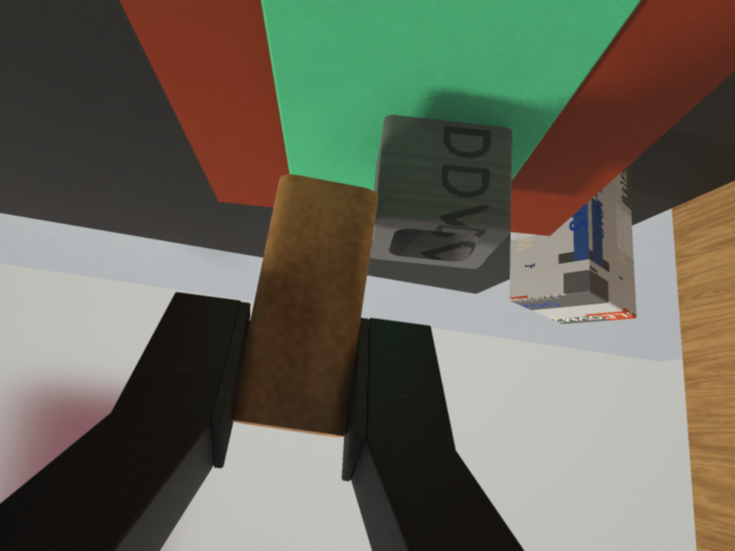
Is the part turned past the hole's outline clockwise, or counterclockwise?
clockwise
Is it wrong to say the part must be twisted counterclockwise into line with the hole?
No
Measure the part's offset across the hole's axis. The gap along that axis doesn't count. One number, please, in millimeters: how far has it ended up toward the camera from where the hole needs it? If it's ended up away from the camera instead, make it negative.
+18.4 mm
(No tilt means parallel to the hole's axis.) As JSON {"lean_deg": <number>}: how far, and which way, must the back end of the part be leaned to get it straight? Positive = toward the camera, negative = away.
{"lean_deg": -1.9}
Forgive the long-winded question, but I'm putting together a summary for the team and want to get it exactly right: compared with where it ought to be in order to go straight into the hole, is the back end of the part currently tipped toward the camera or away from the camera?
Toward
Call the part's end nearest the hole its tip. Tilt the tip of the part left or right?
Left
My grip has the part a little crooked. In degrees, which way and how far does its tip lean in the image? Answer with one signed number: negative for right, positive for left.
-2.8°
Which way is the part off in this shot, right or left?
It's off to the left.
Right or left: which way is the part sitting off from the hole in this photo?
left
